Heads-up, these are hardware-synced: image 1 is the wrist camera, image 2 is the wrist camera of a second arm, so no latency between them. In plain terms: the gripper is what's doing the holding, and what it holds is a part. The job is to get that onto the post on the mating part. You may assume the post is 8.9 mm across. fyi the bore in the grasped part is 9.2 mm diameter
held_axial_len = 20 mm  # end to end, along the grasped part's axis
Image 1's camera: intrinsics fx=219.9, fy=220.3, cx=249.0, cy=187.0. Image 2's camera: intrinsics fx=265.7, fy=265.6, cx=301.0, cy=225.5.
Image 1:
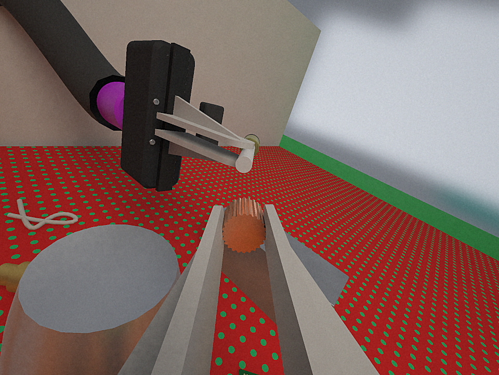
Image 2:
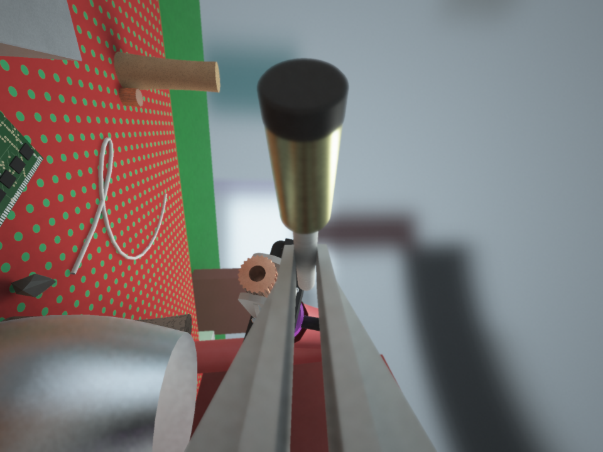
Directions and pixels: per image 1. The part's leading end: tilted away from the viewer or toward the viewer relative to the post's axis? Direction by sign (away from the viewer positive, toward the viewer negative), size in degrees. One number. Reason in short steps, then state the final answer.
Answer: Leading end at [243, 214]
10 mm back along its center line: [243, 223]
If it were straight, that would be at [242, 223]
The difference has a component of 0.4 px away from the viewer
At about 1.77 px/mm, that's 0.4 / 1.77 = 0.2 mm
Its tail end leans asin(0.2 / 10) = 1° that way, so its leading end points toward the viewer
Answer: -1

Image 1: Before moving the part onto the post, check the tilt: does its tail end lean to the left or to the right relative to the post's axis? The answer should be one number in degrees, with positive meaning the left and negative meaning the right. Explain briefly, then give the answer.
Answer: Leading end at [243, 214]
10 mm back along its center line: [243, 223]
If it were straight, that would be at [242, 223]
The difference has a component of 1.7 px to the right
At about 1.95 px/mm, that's 1.7 / 1.95 = 0.9 mm
Its tail end leans asin(0.9 / 10) = 5° that way, so its leading end points to the left
Answer: -5

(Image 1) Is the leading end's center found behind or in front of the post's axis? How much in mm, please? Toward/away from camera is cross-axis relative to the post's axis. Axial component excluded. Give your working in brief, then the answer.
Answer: Image 1: leading end at [243, 214], post at [243, 164]
Image 2: leading end at [257, 273], post at [306, 282]
Let g be the gap along the axis, d the offset away from image 1's camera, and s the offset to the right in image 1
s ≈ 5.9 mm
In image 1 it looks 26.1 mm out along the axis: 0.22 g + 0.97 d - 0.12 s = 26.1
In image 2 it looks -5.2 mm out along the axis: 0.32 g - 0.02 d - 0.95 s = -5.2
Solving: g = 3.0 mm, d = 27.0 mm
Answer: Behind, 27.0 mm
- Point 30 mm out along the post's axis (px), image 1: [238, 180]
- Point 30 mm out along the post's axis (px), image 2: [306, 297]
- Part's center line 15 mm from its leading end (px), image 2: [260, 280]
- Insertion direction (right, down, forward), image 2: [-0.02, -0.51, -0.86]
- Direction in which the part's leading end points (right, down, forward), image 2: [0.00, -0.43, -0.90]
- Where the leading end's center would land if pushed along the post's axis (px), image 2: [256, 271]
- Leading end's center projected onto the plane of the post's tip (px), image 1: [244, 212]

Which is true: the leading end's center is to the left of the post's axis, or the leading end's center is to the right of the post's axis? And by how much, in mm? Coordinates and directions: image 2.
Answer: Left, 24.3 mm

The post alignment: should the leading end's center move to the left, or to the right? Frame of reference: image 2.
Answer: Right

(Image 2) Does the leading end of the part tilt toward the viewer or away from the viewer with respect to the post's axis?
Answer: Toward
